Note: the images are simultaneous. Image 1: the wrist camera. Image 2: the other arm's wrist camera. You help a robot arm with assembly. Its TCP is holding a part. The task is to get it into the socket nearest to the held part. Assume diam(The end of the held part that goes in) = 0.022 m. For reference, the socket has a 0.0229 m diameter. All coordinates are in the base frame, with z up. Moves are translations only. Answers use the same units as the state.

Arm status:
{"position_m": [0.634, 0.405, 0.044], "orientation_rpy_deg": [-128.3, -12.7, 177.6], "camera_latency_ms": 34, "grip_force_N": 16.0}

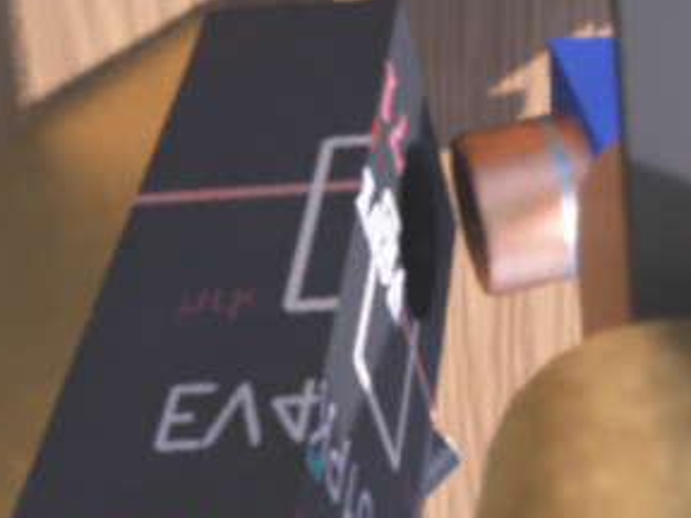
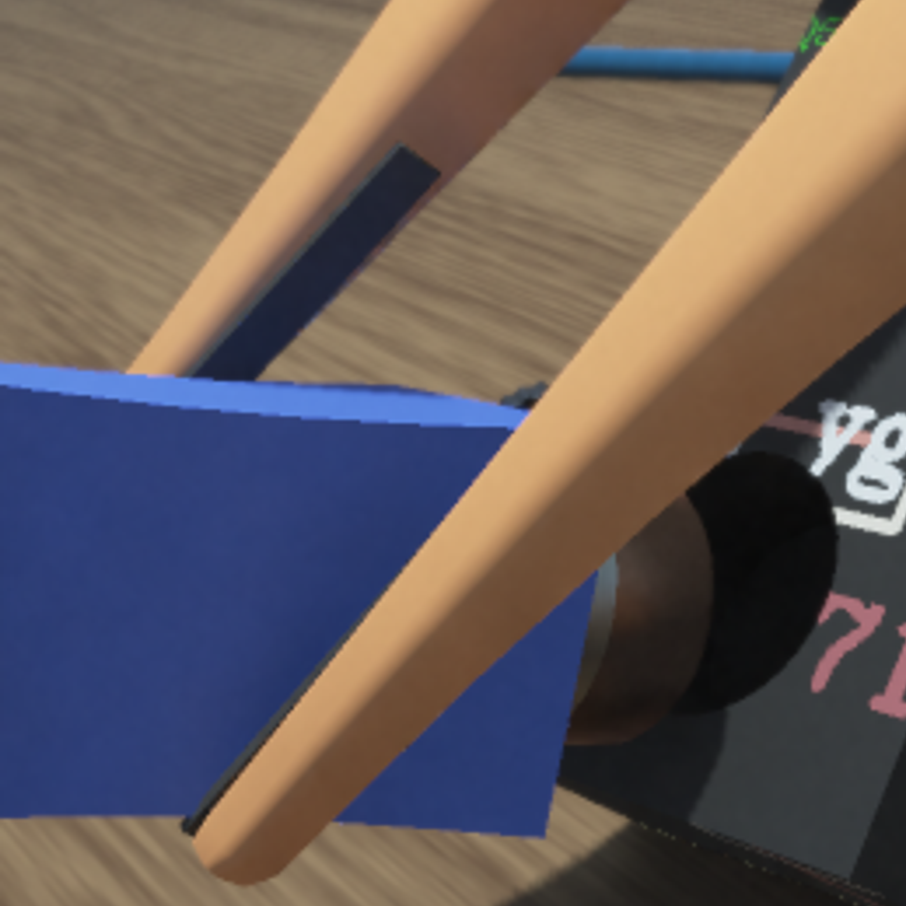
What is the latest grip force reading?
16.0 N
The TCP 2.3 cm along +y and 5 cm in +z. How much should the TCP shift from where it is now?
[0.000, 0.023, 0.050]
